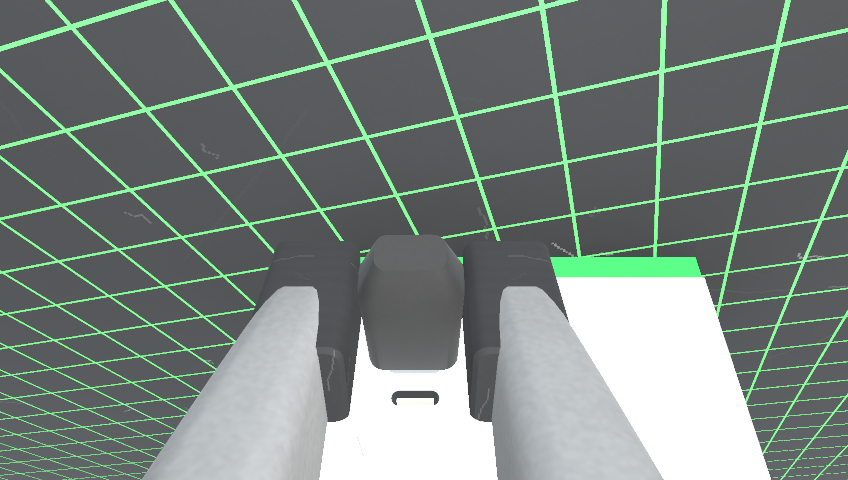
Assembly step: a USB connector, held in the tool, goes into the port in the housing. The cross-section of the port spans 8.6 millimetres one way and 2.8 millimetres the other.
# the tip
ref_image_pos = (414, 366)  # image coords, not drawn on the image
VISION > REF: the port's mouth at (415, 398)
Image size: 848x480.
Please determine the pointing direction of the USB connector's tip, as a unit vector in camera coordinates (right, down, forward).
[0.00, 0.58, 0.81]

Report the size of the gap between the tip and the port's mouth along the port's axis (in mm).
14

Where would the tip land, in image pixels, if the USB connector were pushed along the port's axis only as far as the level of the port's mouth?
(415, 397)
